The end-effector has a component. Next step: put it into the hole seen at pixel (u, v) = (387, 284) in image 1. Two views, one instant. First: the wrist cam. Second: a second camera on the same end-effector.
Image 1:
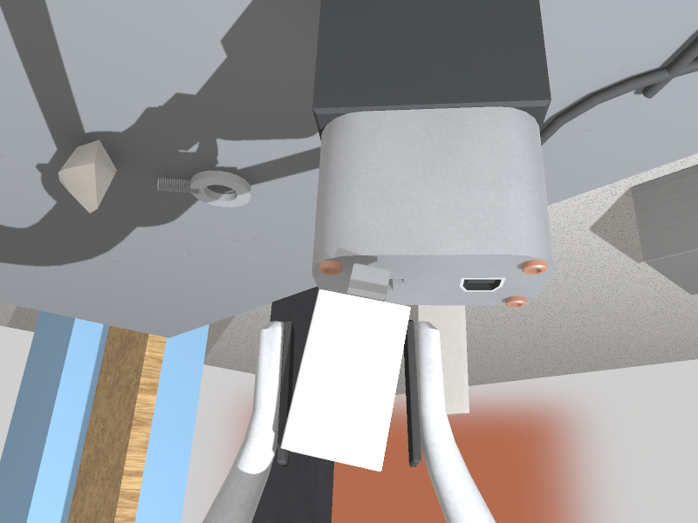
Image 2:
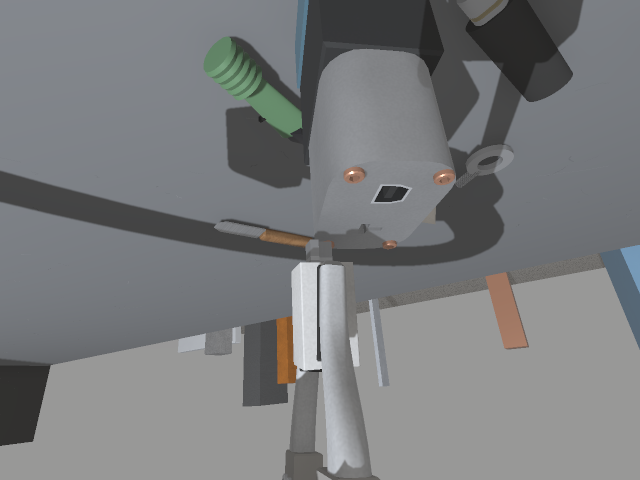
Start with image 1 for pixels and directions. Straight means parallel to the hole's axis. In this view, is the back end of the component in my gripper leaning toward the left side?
Yes
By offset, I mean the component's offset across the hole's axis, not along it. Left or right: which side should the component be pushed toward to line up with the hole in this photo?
right
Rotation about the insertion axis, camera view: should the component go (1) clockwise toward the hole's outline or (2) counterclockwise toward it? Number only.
2
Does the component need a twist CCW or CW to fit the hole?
It needs a 5° twist CCW.
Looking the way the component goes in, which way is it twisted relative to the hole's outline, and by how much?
Clockwise, 5°
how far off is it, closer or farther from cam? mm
closer, 17.4 mm
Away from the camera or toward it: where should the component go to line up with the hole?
Away from it
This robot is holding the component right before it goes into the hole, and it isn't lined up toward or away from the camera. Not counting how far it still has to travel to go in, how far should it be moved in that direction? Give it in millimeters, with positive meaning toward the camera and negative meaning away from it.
-17.4 mm
